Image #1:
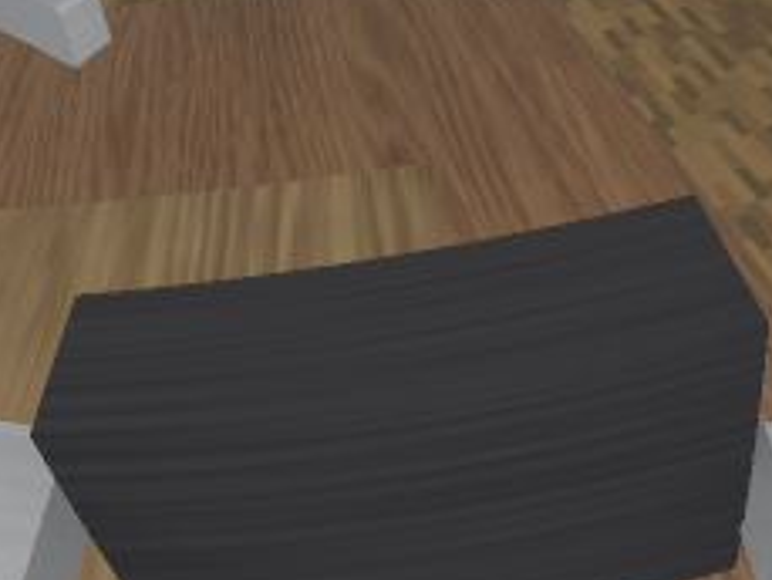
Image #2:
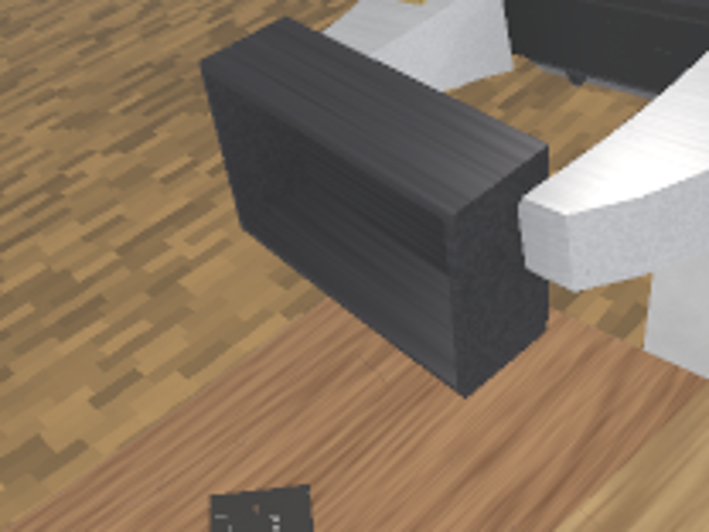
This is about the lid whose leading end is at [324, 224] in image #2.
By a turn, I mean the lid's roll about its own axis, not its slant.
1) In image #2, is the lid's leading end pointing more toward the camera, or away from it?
toward
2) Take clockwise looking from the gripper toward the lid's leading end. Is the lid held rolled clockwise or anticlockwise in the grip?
anticlockwise
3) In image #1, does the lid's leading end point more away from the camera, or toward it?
away
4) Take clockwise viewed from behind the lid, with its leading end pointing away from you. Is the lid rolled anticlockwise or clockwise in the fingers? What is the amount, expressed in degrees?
anticlockwise, 11°
